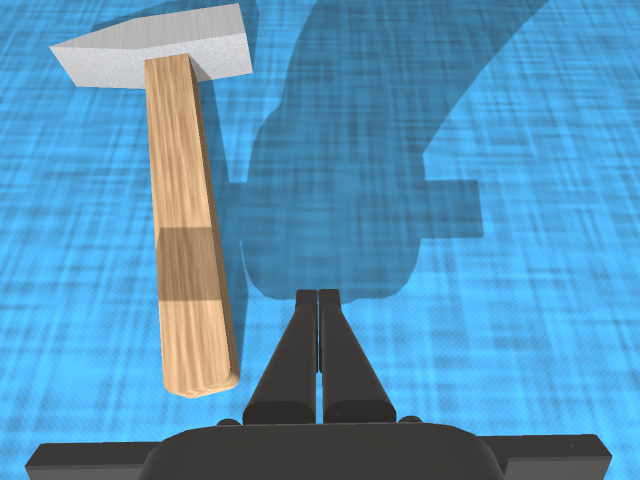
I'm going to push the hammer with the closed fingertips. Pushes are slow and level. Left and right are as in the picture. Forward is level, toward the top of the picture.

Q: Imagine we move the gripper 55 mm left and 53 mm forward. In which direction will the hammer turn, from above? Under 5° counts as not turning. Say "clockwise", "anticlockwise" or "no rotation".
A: clockwise
